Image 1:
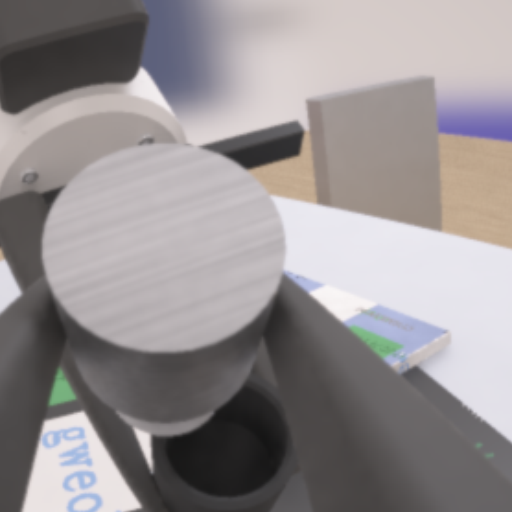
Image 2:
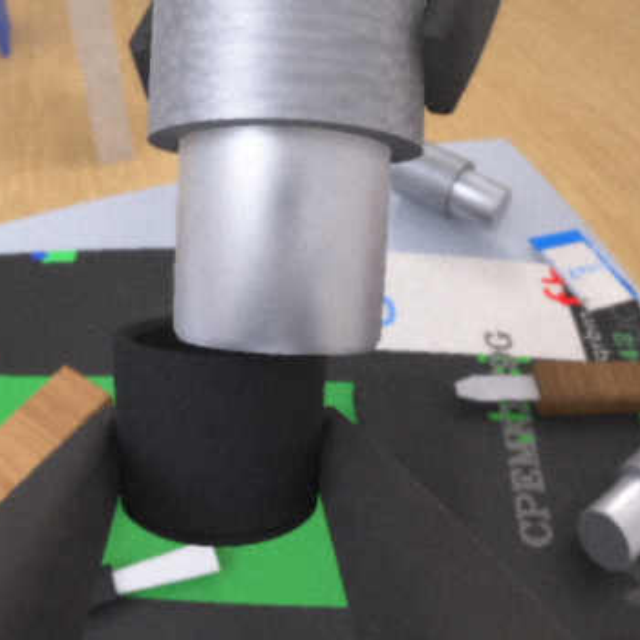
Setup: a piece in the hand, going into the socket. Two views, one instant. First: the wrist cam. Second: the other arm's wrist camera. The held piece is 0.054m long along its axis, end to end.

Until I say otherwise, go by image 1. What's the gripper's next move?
Tilt the piece's back end 5 degrees to the far side, pivoting on its tip. Move the piece 13.3 mm right and 10.4 mm to the near side. Then guide it straight in.
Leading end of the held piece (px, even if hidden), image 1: [165, 378]
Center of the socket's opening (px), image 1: [226, 436]
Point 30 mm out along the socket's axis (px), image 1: [241, 371]
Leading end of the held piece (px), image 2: [276, 339]
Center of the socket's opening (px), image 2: [219, 331]
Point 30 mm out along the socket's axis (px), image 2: [219, 117]
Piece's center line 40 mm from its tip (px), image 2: [288, 12]
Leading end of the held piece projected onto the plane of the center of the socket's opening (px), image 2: [276, 357]
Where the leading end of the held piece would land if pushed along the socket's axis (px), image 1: [165, 383]
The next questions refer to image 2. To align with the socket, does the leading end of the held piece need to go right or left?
Left
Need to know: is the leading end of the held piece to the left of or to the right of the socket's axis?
Right
